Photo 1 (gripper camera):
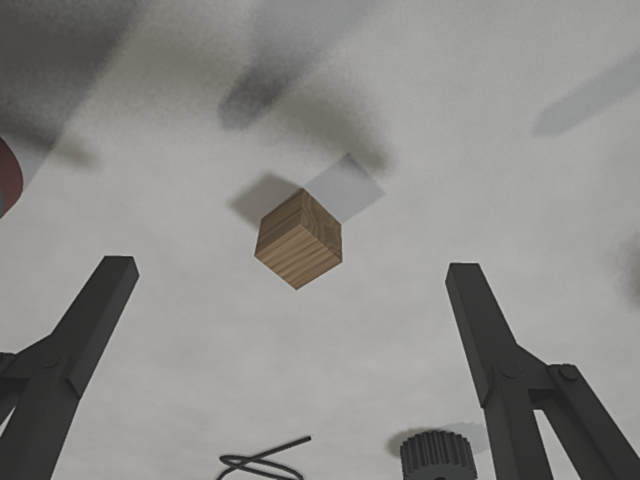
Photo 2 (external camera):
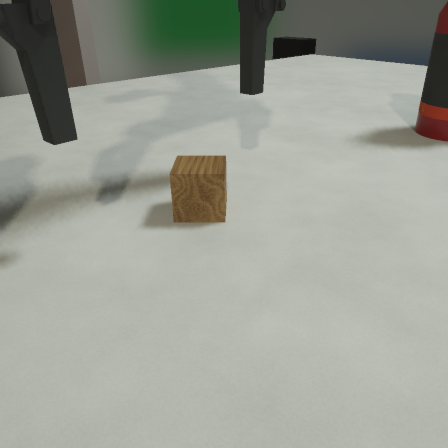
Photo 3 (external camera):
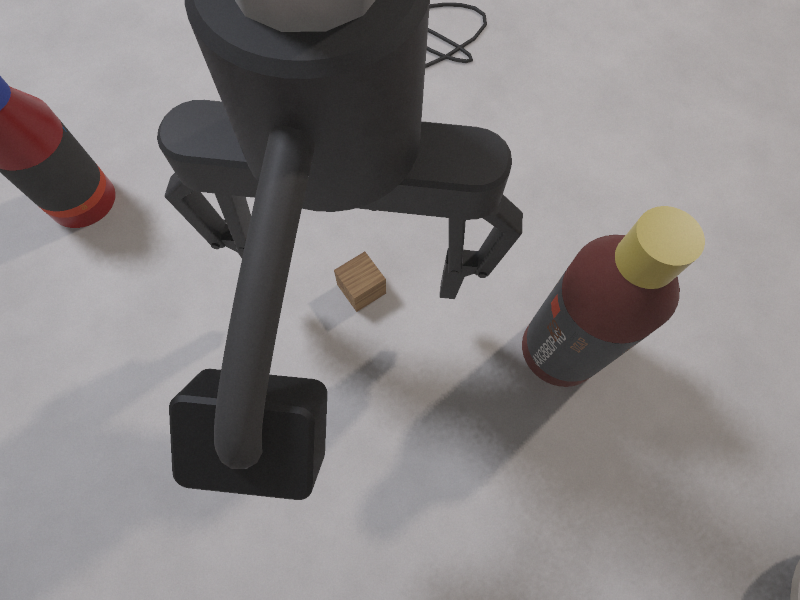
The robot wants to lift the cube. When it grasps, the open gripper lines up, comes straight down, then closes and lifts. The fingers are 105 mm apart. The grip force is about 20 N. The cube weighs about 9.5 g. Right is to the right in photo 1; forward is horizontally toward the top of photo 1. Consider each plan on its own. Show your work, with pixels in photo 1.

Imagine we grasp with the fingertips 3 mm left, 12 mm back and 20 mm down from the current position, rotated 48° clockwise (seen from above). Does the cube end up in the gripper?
Open fingertips: (181, 168) and (370, 325)
Their height above the table: 28 mm
Way in: clear.
Between the pads: nothing. They close 3 mm short of it.
Answer: No

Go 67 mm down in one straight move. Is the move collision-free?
Path of the gripper's tip: (291, 269) to (301, 169)
Height above the table: 48 mm to -19 mm
After 49 mm, a finger hits the table at (172, 179).
Answer: No

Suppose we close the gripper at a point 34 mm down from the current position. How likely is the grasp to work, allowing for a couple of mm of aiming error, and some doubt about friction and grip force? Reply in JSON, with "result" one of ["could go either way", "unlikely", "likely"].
Open fingertips: (165, 209) and (429, 214)
Their height above the table: 14 mm
Way in: clear.
The fingers overlap it by 11 mm from their tips.
They meet a corner or a slope.
That's too steep for friction to hold.
Answer: {"result": "unlikely"}

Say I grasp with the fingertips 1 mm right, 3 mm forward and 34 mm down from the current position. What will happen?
Open fingertips: (167, 202) and (433, 207)
Their height above the table: 13 mm
Way in: clear.
The fingers overlap it by 12 mm from their tips.
They meet a corner or a slope.
That's too steep for friction to hold.
Answer: It slips out as the fingers close.

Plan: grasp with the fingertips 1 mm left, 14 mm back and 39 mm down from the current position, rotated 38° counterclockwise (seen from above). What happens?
Open fingertips: (209, 283) and (403, 166)
Their height above the table: 9 mm
Way in: clear.
The fingers overlap it by 16 mm from their tips.
Width at the pads: 25 mm
Once gripped, the pads press on it head-on.
Weight: about 9.5 g
Center of mass: (299, 239), 2 mm horizontally from the middle of where it's gripped
The pads can hold that.
Answer: It's held firmly, and lifts cleanly.
